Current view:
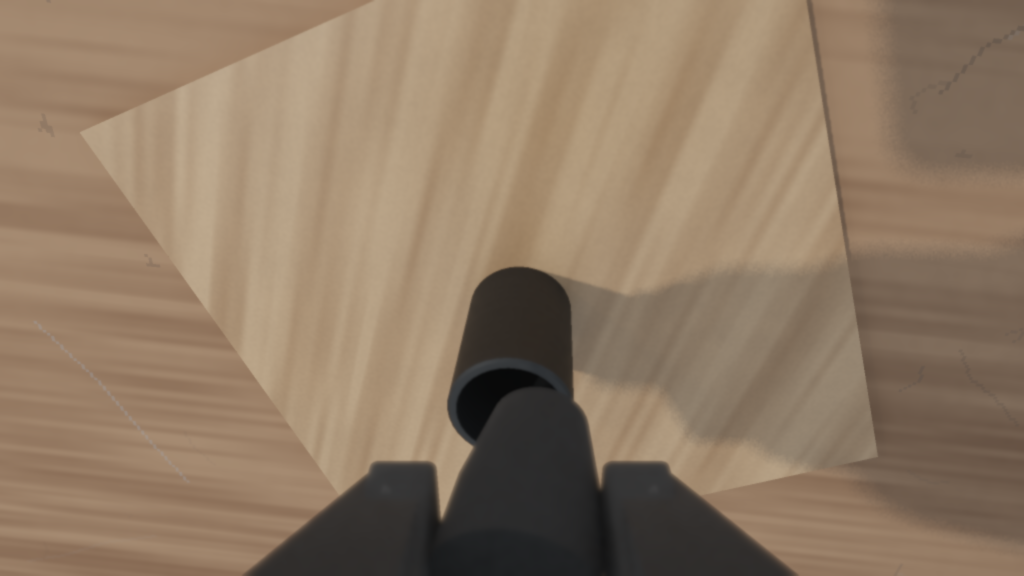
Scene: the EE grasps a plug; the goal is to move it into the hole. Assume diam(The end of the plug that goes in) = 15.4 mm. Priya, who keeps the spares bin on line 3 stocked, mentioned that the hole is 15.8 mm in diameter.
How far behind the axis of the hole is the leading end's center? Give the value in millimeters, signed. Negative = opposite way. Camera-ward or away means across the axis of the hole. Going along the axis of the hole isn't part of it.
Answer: -8.6
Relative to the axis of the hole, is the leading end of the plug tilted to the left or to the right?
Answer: Right
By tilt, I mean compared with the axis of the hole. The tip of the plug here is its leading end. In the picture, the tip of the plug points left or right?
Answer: right
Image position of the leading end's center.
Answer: (540, 426)
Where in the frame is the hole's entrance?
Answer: (510, 412)
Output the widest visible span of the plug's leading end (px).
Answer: 97 px
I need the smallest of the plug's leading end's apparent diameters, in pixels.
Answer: 74 px
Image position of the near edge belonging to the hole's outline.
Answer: (512, 367)
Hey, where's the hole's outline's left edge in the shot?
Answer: (455, 407)
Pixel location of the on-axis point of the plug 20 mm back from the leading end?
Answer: (515, 569)
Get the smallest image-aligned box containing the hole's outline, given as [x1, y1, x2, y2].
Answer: [455, 367, 564, 452]
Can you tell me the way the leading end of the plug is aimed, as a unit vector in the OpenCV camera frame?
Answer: [0.15, -0.49, 0.86]
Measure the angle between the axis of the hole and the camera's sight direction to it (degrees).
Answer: 40 degrees
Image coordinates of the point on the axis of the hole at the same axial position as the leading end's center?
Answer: (503, 475)
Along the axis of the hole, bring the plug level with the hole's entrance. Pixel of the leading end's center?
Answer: (542, 365)
